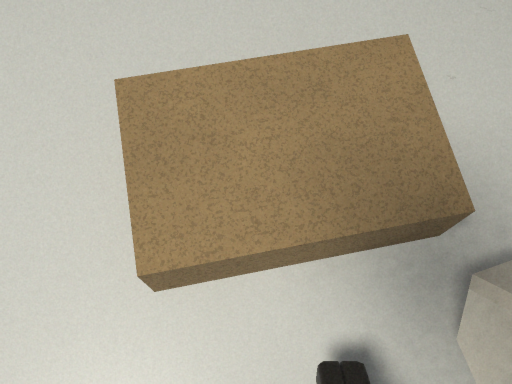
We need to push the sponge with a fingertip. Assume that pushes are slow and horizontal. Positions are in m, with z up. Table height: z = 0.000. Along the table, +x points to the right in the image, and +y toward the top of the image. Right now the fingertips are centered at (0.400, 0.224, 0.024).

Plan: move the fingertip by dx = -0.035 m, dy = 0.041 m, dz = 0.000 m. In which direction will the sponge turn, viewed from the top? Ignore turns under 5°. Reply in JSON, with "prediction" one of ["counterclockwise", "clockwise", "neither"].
{"prediction": "clockwise"}
